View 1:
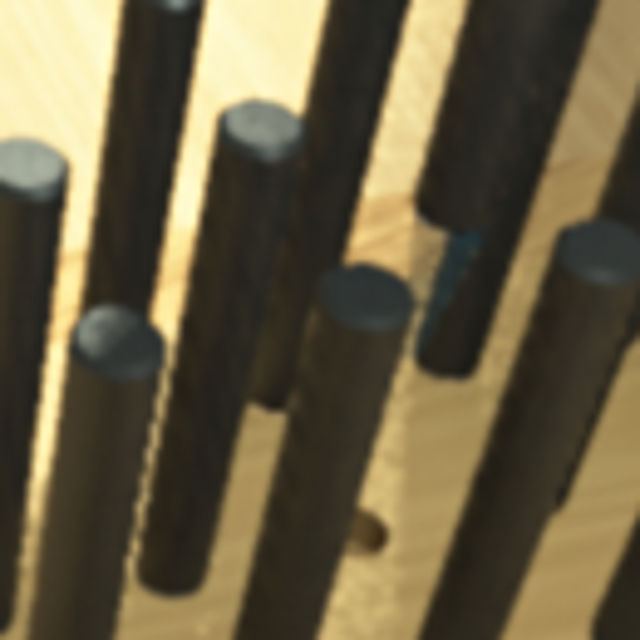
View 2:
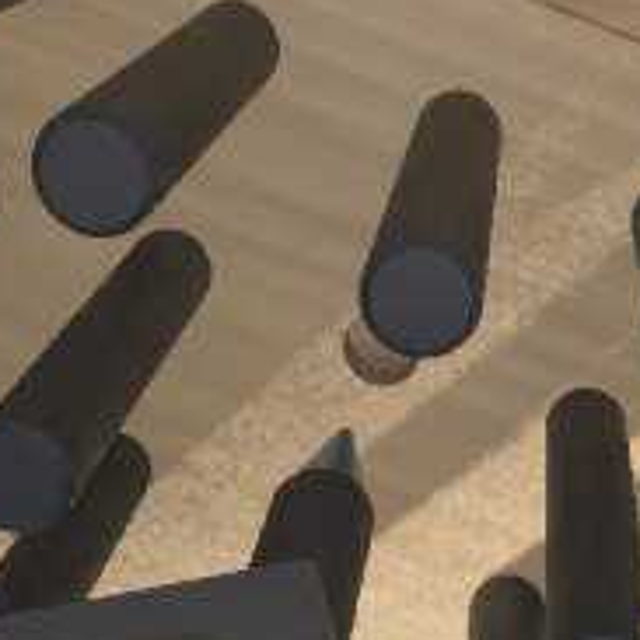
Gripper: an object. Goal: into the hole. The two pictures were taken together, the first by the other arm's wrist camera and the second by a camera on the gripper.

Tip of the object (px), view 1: (410, 356)
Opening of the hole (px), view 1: (354, 531)
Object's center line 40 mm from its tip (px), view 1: (485, 99)
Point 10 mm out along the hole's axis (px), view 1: (369, 482)
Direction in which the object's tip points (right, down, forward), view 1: [-0.08, 0.60, 0.80]
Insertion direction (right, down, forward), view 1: [-0.08, 0.60, 0.79]
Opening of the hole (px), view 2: (382, 348)
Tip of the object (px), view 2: (344, 435)
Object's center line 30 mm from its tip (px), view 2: (315, 539)
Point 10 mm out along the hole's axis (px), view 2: (375, 371)
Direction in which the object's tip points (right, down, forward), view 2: [0.03, -0.48, 0.87]
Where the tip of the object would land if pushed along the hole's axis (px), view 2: (369, 352)
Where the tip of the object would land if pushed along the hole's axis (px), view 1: (360, 524)

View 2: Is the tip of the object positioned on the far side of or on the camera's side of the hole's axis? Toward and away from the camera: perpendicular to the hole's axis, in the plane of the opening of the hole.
Far side

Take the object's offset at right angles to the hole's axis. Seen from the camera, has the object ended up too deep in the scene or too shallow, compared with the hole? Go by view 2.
Too deep

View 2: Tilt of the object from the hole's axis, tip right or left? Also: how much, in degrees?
0 degrees

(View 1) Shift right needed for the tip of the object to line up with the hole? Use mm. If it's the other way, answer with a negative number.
0

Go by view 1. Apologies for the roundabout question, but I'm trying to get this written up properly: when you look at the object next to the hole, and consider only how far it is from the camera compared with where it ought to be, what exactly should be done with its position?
Move it closer to the camera
